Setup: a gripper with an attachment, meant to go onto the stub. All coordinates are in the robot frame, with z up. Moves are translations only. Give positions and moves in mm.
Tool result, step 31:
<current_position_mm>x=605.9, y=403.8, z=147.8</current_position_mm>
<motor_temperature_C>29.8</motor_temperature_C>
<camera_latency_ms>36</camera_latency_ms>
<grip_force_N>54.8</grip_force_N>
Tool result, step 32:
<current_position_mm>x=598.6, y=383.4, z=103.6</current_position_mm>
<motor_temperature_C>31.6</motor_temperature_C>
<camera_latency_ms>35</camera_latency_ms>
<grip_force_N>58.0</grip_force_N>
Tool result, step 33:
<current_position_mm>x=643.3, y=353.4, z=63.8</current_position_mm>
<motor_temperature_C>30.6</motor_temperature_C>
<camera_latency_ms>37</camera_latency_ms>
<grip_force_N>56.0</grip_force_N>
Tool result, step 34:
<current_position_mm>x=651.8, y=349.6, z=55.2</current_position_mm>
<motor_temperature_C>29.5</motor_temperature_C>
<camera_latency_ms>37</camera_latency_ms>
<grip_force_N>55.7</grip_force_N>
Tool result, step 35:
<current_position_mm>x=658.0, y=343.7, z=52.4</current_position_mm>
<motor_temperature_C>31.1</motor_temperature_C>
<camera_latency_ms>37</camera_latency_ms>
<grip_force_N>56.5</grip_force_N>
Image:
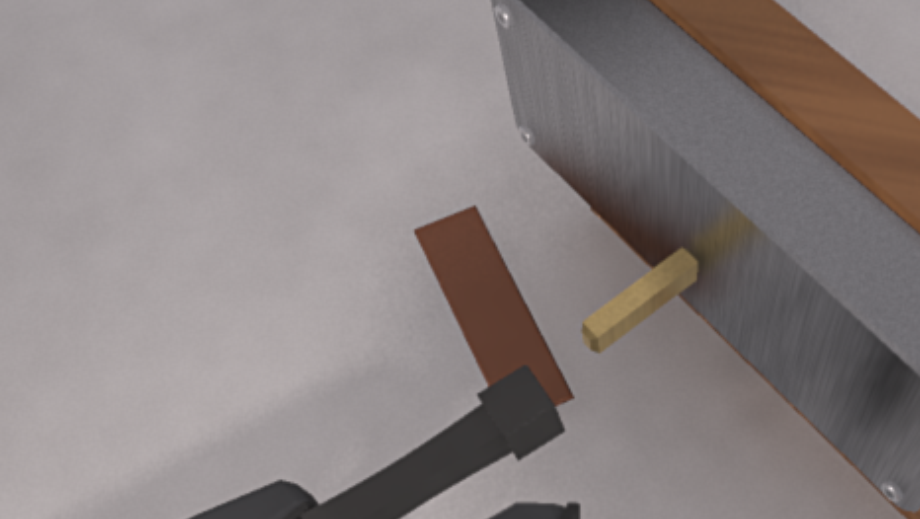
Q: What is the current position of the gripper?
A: x=658.0, y=343.7, z=52.4
